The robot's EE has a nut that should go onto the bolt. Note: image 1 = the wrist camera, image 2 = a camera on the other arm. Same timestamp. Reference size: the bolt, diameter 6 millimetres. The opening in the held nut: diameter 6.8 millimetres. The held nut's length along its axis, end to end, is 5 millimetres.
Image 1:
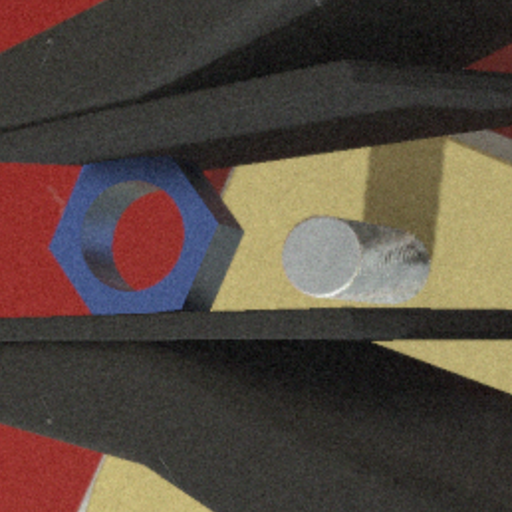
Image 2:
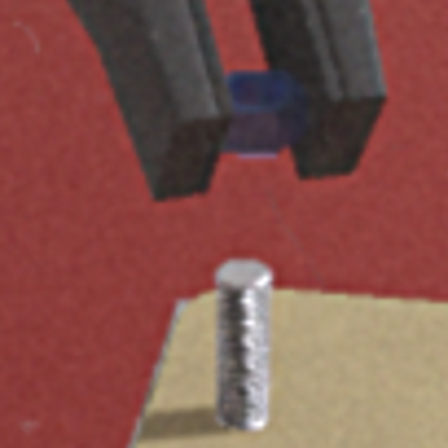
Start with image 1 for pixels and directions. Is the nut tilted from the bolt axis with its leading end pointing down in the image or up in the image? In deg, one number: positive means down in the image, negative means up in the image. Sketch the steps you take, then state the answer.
Leading end at (162, 243)
10 mm back along its center line: (99, 227)
If it were straight, that would be at (96, 235)
The difference has a component of 8.0 px up in the image
At about 17.11 px/mm, that's 8.0 / 17.11 = 0.5 mm
Its back end leans asin(0.5 / 10) = 3° that way, so its leading end points down in the image
So: 3
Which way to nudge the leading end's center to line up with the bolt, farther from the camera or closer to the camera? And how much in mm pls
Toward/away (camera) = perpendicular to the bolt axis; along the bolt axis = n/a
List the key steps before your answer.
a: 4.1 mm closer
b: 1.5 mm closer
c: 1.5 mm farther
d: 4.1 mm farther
Image 1: leading end at (162, 243), bolt at (320, 256)
Image 2: leading end at (255, 134), bolt at (243, 272)
Let g be the gap along the axis, d the offset away from image 1's camera, and s the offset downward in image 1
s ≈ 0.6 mm
In image 1 it looks 9.8 mm out along the axis: 0.31 g + 0.95 d - 0.01 s = 9.8
In image 2 it looks 14.3 mm out along the axis: 0.86 g - 0.5 d + 0.07 s = 14.3
Solving: g = 19.0 mm, d = 4.1 mm
So: a
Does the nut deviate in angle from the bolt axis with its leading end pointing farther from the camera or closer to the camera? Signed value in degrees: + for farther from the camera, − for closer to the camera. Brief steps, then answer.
If it were straight, the nut would be seen about 23° from end-on
It's seen about 22° from end-on
Its back end leans 23 - 22 = 1° closer to the camera, so its leading end points farther from the camera
So: 1
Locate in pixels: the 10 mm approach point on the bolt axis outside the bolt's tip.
(272, 249)
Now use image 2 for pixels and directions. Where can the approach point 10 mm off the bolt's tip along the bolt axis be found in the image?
(243, 191)
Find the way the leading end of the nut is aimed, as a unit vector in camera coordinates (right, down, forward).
[0.05, 0.87, 0.50]
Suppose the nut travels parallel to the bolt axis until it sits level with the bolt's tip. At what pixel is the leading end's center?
(254, 291)
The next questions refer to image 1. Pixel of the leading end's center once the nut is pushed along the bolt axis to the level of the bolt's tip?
(262, 256)
